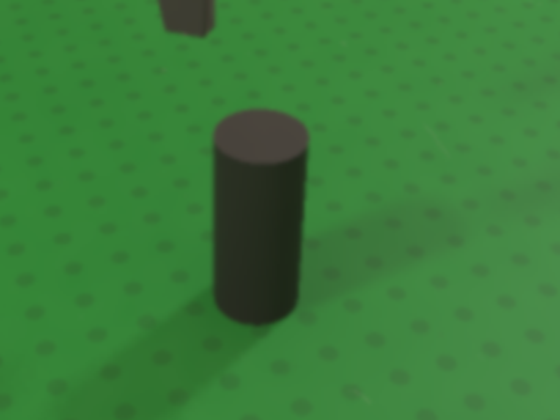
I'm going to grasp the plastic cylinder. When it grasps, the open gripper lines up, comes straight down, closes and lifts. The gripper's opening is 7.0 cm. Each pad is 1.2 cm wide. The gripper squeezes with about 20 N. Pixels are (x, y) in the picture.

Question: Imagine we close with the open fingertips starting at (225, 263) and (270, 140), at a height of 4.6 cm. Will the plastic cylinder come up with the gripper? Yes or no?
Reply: Yes
